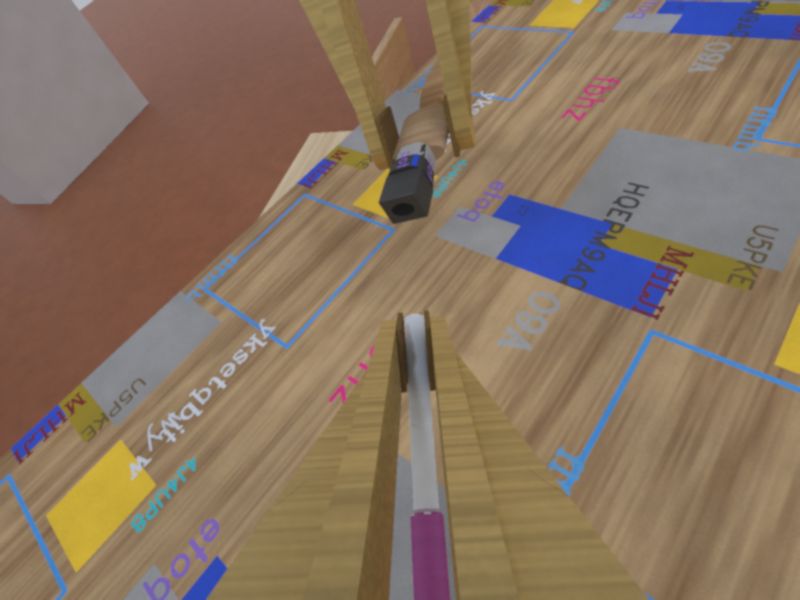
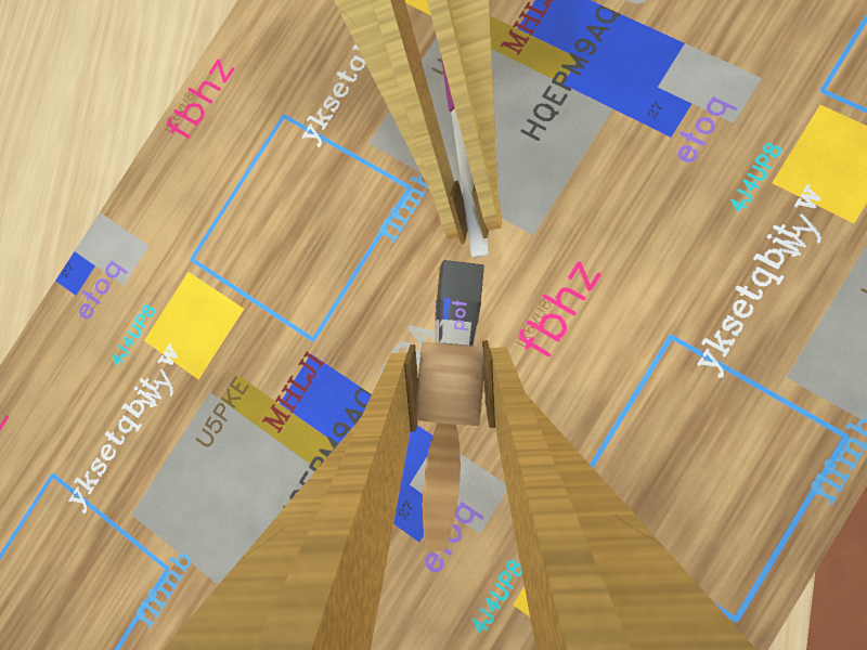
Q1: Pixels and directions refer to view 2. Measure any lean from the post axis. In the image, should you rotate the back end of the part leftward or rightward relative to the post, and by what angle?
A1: Rightward, 13°

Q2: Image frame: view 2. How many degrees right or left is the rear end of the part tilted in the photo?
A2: 13° left.

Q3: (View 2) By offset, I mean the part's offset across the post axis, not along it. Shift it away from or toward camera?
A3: Away

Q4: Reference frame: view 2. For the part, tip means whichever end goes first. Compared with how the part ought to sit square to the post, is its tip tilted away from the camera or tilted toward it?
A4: Toward it

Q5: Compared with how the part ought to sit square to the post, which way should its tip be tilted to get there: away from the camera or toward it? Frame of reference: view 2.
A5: Away from the camera

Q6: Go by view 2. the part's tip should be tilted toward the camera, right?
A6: no

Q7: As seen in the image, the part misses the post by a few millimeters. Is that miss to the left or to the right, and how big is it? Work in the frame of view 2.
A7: To the left, 6 mm

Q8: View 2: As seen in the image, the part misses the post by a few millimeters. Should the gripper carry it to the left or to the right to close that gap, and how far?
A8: To the right, 6 mm
